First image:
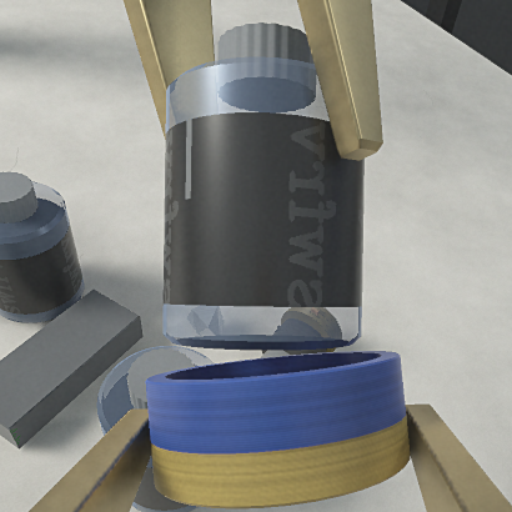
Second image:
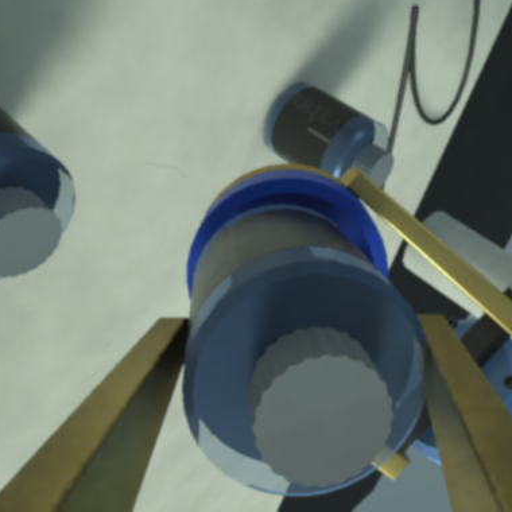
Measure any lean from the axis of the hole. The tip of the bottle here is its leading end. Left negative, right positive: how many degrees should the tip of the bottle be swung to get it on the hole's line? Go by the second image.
6°
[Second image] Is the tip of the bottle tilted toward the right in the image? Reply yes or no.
no
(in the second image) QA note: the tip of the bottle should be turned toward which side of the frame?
Right
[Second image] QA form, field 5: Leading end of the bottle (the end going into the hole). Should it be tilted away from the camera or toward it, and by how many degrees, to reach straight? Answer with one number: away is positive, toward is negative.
-3°
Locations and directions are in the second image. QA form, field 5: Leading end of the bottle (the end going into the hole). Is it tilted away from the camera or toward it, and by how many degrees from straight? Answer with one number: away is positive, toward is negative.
3°
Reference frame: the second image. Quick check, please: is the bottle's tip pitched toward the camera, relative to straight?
No
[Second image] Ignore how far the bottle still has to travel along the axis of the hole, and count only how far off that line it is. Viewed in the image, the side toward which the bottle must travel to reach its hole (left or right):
Right
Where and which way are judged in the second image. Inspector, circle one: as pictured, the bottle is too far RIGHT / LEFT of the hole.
Left
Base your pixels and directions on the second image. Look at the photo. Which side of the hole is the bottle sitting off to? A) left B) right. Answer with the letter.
A
